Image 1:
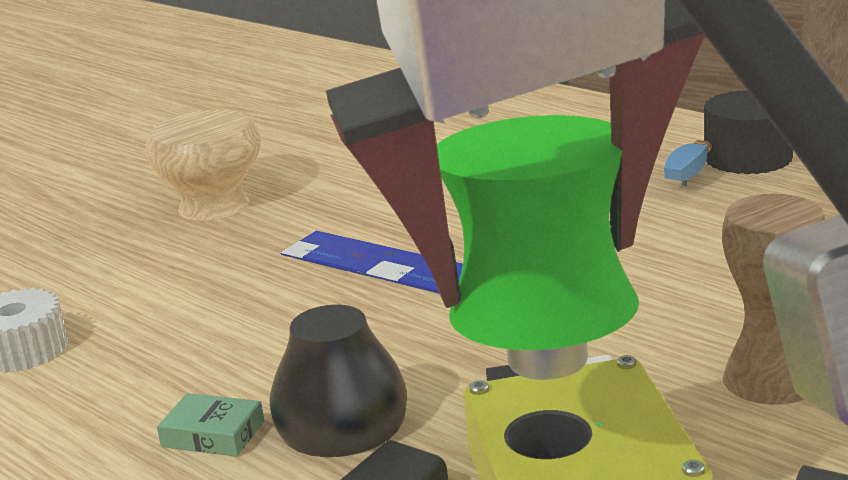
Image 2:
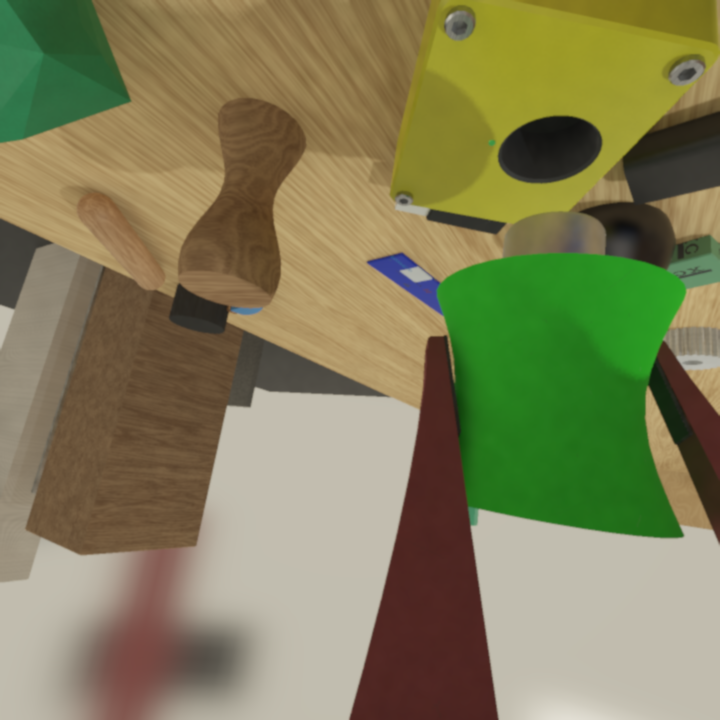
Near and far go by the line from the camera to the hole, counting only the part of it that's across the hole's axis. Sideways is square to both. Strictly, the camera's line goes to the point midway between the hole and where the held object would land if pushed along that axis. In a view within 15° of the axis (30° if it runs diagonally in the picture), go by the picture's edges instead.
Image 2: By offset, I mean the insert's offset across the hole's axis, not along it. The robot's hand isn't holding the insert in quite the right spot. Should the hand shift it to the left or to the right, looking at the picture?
It should shift it to the left.
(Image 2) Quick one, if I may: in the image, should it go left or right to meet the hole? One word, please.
left
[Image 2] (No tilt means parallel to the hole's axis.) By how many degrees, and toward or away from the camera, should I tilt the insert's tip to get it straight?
4 degrees, away from the camera.
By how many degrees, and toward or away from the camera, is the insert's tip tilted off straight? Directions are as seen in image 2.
4 degrees, toward the camera.
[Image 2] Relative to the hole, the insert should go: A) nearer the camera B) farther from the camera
B
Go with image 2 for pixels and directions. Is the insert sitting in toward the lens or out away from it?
in
